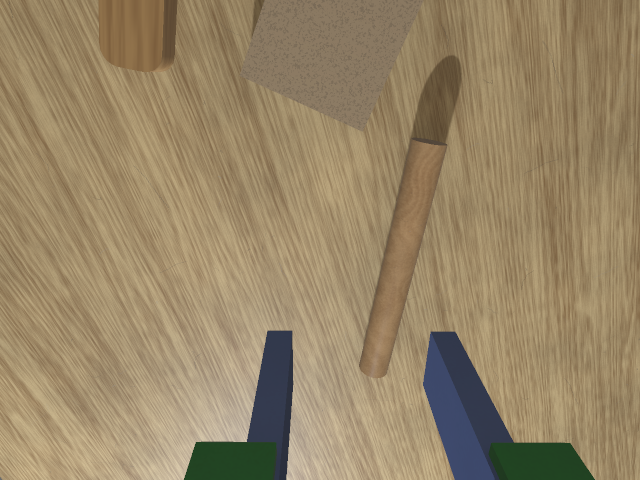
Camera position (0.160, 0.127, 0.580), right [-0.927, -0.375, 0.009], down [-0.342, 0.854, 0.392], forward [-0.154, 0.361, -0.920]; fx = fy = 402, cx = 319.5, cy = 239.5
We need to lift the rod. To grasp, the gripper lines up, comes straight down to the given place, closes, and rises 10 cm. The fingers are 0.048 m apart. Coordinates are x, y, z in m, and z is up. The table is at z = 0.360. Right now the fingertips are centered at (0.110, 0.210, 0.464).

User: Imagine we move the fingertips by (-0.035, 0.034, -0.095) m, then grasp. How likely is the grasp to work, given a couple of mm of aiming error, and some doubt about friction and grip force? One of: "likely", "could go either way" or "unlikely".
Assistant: could go either way

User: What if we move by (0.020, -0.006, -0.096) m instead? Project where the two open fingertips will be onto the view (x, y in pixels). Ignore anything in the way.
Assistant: (273, 227) and (358, 228)

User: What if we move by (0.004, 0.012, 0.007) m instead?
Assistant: (268, 393) and (405, 394)
